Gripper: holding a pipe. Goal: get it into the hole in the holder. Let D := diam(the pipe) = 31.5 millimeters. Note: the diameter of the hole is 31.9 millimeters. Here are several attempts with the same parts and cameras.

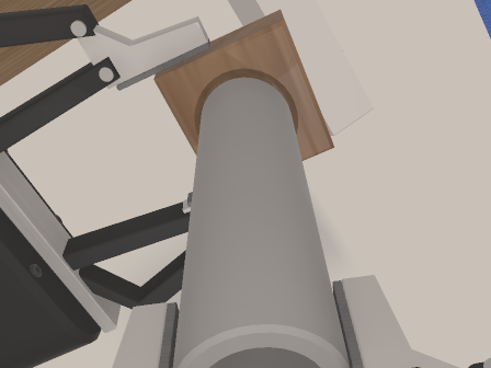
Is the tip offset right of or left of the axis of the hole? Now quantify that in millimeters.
0.0 mm
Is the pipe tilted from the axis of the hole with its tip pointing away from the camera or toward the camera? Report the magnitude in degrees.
0 degrees
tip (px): (247, 124)
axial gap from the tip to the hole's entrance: 2.1 mm

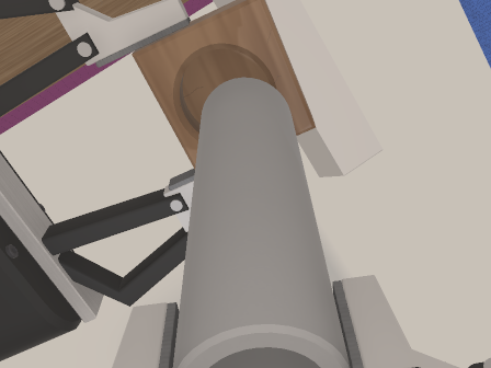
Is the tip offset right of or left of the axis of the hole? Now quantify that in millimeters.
right, 6.7 mm
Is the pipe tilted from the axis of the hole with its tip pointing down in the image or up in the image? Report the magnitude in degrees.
up, 4 degrees
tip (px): (247, 124)
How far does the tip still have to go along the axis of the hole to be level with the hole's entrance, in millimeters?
Can't tell exactly when looking along the axis: about 0 to 19 mm. A look from the side would settle it.

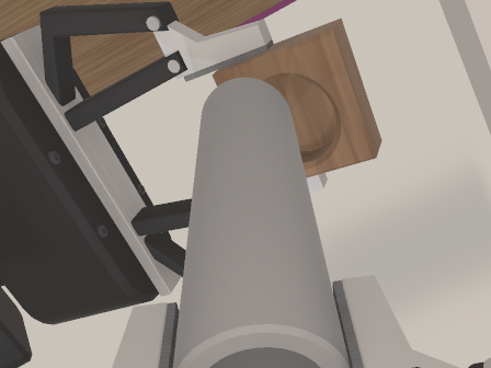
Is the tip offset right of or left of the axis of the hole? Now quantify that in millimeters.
left, 12.7 mm
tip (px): (247, 124)
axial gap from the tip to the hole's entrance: 13.9 mm

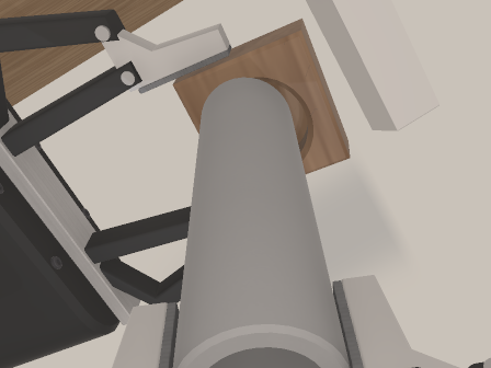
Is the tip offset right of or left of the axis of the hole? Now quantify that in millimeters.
left, 5.6 mm
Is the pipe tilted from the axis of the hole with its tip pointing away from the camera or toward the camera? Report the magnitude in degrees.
away, 3 degrees
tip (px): (247, 124)
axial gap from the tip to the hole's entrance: 1.9 mm

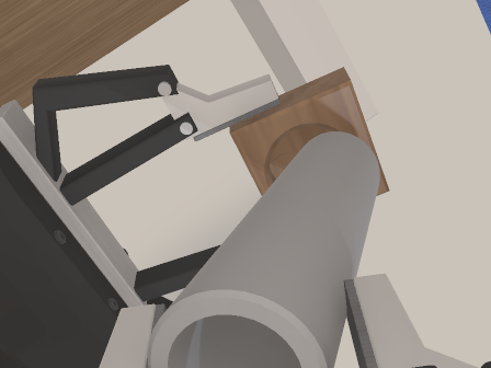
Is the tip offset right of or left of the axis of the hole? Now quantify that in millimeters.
right, 8.2 mm
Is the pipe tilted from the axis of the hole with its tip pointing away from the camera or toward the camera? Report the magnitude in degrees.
away, 14 degrees
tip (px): (336, 175)
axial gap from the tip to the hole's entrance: 12.0 mm

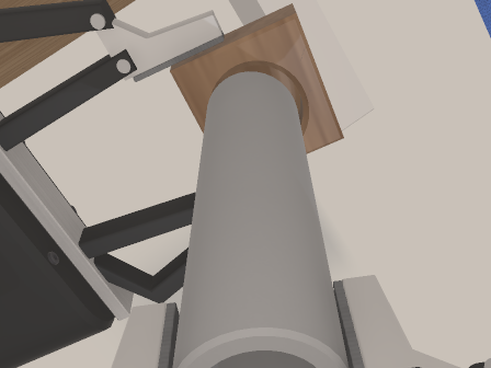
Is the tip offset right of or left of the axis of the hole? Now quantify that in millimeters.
left, 2.5 mm
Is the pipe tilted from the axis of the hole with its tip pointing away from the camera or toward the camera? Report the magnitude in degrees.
toward, 1 degree
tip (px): (252, 118)
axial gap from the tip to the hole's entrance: 9.7 mm

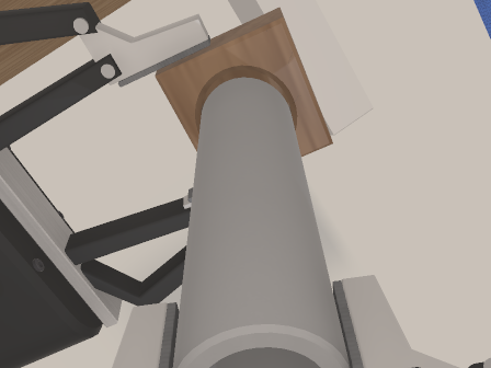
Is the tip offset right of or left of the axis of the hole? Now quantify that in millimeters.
0.0 mm
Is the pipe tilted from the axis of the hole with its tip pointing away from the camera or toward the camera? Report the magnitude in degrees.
0 degrees
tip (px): (247, 124)
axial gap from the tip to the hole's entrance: 5.9 mm

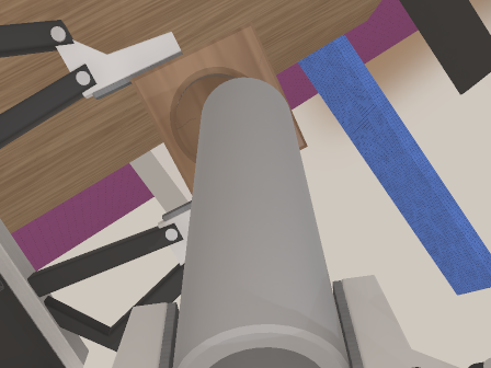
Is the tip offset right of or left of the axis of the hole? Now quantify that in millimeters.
right, 8.0 mm
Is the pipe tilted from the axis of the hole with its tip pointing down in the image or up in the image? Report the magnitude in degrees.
up, 21 degrees
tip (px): (247, 124)
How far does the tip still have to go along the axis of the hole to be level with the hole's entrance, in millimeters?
Can't tell exactly when looking along the axis: about 0 to 24 mm. A look from the side would settle it.
